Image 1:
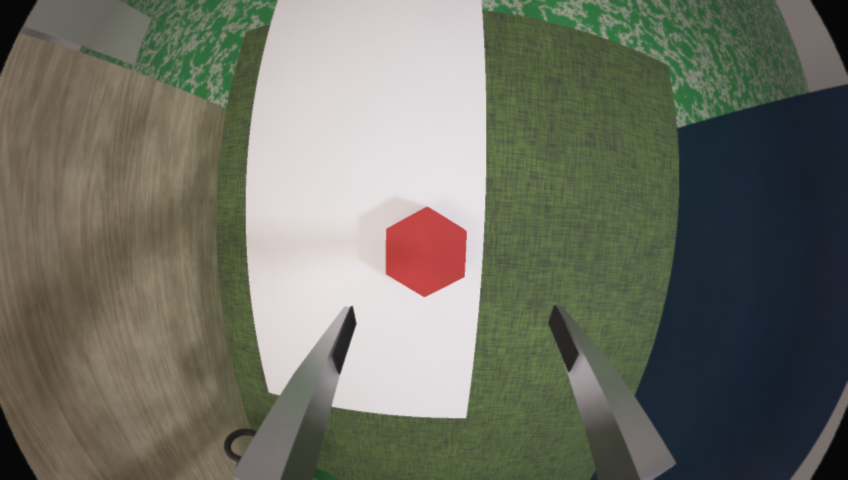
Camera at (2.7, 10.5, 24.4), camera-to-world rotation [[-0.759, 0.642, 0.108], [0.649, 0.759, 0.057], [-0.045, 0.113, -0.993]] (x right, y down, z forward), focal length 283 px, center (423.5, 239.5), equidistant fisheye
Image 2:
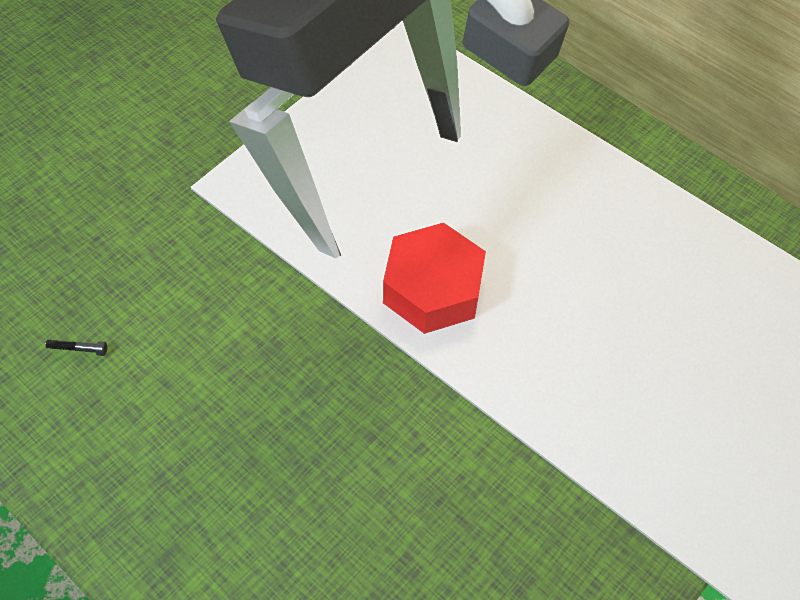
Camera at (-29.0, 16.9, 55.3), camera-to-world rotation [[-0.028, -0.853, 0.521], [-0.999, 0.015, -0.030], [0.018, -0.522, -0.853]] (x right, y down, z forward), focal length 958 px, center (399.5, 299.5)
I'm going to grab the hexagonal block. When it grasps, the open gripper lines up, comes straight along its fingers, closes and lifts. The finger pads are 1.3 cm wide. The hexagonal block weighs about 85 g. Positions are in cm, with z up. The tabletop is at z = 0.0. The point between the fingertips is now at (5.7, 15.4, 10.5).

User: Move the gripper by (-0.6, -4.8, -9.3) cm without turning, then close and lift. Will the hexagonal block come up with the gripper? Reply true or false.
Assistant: true
